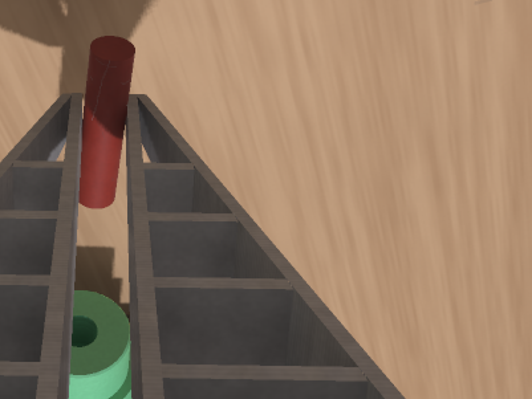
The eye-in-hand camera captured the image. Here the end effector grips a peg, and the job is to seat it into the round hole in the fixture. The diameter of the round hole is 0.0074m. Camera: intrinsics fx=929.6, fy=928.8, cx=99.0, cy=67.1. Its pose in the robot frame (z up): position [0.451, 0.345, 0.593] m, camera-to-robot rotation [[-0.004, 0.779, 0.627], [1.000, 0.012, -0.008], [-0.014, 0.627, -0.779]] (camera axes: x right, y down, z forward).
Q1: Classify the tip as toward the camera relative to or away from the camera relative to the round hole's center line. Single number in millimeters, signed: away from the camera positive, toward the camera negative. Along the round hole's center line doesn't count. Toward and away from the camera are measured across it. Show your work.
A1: Tip at (94, 194), round hole at (79, 331)
Gap along the axis ≈ 41.4 mm
Pushed straight in, it lands at (90, 342)
Its miss has a component of 10.8 px toward the camera
Scale that way ≈ 4.35 px/mm
Offset = 10.8 / 4.35 = 2.5 mm
=> -2.5

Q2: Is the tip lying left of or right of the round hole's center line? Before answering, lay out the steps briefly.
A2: Tip at (94, 194), round hole at (79, 331)
Gap along the axis ≈ 41.4 mm
Pushed straight in, it lands at (90, 342)
Its miss has a component of 11.4 px right
Scale that way ≈ 5.11 px/mm
Offset = 11.4 / 5.11 = 2.2 mm
=> right

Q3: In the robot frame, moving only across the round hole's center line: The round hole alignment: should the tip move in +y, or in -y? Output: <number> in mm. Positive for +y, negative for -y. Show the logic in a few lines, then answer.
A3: Move right ≈ -2.2 mm, along [0.02, 1.00, 0.00]
Move away from the camera ≈ 2.5 mm, along [0.00, 0.00, -1.00]
y: -2.2 × 1.0 + 2.5 × 0.0 = -2.2 mm
=> -2.2

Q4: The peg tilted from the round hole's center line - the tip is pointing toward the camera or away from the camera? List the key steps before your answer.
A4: If it were straight, the peg would be seen about 43° from end-on
It's seen about 48° from end-on
Its tail end leans 48 - 43 = 5° away from the camera, so its tip points toward the camera
=> toward

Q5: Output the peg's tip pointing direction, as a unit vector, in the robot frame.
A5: [0.99, -0.09, 0.07]

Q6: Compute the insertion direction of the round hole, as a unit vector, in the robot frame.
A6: [1.00, -0.02, 0.00]

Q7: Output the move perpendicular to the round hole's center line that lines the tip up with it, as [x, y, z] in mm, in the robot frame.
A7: [0.0, -2.2, -2.5]

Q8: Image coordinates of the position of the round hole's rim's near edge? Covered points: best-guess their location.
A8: (78, 347)

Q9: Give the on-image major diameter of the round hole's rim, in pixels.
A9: 37

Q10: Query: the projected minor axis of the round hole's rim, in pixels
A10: 31

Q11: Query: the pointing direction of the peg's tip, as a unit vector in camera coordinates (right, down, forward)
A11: [-0.09, 0.82, 0.57]

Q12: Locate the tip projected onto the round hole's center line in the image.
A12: (82, 183)
